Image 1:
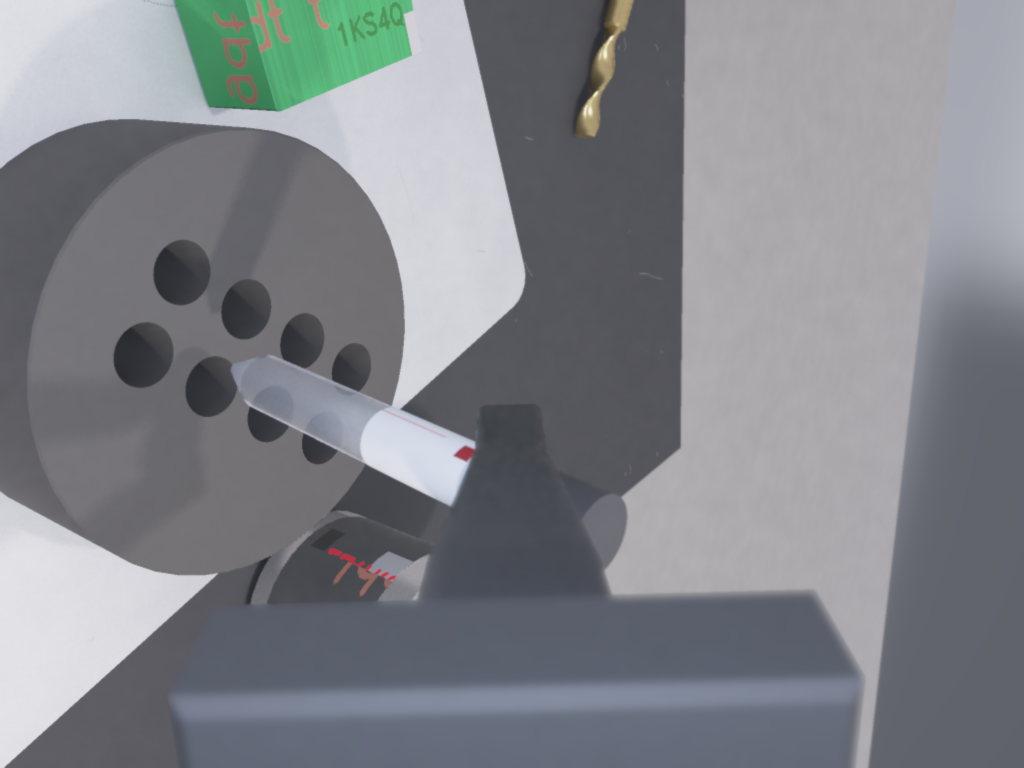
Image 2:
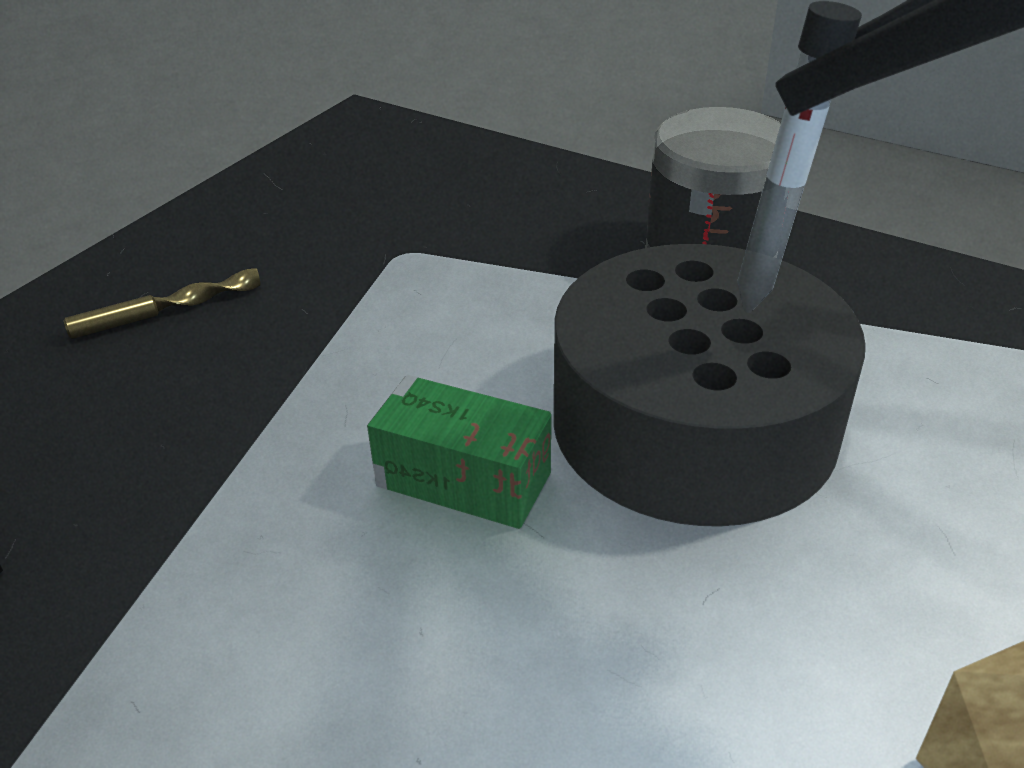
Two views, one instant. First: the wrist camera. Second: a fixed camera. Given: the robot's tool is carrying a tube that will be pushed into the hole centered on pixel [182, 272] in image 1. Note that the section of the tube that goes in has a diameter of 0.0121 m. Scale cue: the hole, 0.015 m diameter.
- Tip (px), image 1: [236, 369]
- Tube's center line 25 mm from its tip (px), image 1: [303, 400]
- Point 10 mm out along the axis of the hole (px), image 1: [209, 278]
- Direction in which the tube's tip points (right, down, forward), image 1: [-0.74, -0.27, 0.62]
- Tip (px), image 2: [747, 309]
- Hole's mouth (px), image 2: [714, 376]
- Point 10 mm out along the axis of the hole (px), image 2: [718, 353]
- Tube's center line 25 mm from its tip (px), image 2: [765, 248]
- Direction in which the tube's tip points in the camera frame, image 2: [-0.08, 0.76, 0.65]
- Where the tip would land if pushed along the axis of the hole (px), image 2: [741, 347]
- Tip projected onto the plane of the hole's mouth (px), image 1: [192, 355]

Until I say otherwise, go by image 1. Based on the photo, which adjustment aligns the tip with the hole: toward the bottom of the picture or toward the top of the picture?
Up

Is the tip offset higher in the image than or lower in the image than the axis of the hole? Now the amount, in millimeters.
Lower, 18.0 mm

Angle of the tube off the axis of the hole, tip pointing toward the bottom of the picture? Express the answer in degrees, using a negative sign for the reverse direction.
-4.7

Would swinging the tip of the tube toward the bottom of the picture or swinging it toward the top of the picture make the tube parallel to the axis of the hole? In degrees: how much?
Down, 4.7°

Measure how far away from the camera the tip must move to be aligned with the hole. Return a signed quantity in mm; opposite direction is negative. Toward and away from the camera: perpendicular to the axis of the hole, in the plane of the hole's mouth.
-8.5

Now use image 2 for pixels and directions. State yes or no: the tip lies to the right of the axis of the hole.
Yes

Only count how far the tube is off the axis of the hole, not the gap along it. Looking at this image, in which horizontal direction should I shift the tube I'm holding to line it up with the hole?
To the left.

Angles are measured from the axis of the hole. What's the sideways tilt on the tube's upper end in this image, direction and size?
Right, 5.7°

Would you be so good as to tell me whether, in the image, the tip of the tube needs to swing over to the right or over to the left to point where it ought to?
It needs to swing 5.7° over to the right.
